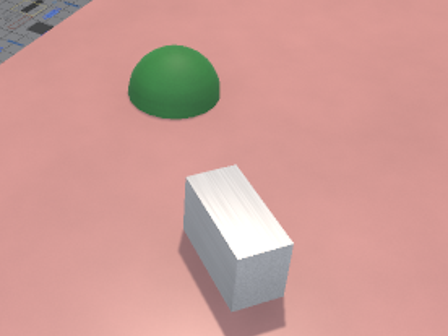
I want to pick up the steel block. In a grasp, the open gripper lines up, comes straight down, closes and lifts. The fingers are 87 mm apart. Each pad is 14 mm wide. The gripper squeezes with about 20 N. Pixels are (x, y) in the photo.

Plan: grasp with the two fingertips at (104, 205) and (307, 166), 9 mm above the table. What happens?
The fingers miss it, and close on air.
